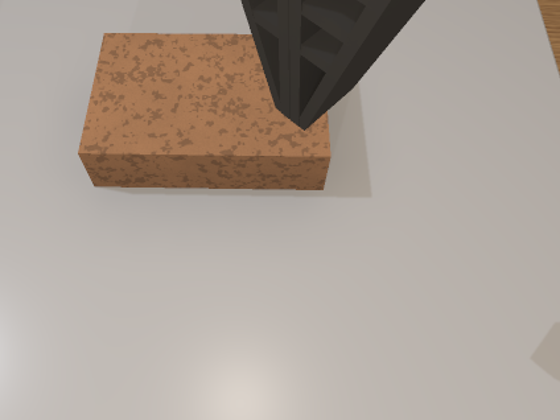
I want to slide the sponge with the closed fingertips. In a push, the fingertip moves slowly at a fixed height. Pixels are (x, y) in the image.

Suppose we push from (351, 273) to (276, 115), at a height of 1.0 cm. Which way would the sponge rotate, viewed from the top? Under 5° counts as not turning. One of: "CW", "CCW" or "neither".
CCW
